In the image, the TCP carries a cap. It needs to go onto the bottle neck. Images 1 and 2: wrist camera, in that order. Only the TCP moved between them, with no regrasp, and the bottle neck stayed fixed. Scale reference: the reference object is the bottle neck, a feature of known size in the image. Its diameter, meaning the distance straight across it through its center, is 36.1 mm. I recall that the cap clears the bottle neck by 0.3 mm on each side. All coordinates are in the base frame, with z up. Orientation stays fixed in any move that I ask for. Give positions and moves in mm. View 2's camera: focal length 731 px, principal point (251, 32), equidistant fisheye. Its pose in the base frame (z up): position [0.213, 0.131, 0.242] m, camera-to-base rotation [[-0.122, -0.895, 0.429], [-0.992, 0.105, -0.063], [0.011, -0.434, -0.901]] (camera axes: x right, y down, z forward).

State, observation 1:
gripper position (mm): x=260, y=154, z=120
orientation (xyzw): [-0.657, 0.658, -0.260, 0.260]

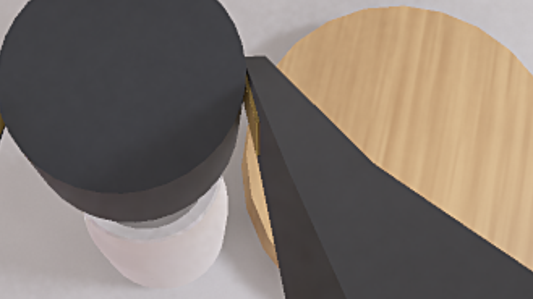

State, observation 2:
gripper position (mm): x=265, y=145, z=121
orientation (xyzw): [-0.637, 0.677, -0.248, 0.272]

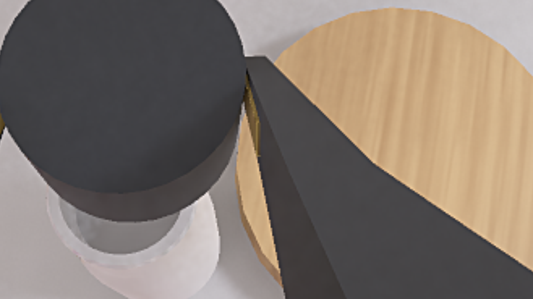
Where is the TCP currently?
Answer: x=265, y=145, z=121

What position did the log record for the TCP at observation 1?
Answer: x=260, y=154, z=120
